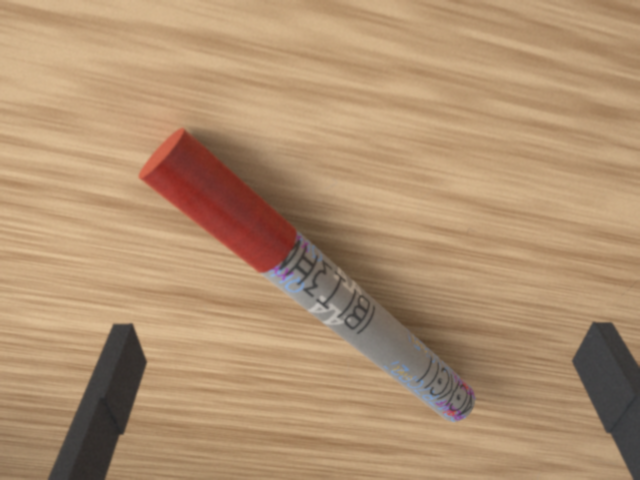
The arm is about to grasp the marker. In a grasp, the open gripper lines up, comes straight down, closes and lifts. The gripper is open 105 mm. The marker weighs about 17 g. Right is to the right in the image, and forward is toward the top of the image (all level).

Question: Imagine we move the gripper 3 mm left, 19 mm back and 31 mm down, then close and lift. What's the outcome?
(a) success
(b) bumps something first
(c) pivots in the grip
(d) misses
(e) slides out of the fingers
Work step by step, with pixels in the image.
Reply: Open fingertips: [174, 301] and [509, 300]
Their height above the table: 6 mm
Way in: clear.
The fingers overlap it by 10 mm from their tips.
Width at the pads: 32 mm
Once gripped, the pads press on it head-on.
Weight: about 17 g
Center of mass: [341, 304], 0 mm horizontally from the middle of where it's gripped
The pads can hold that.
Answer: a

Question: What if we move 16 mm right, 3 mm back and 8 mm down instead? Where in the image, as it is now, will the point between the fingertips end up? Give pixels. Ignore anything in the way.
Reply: [419, 323]

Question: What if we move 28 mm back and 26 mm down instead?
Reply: [350, 331]

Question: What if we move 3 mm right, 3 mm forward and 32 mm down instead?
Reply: [364, 244]
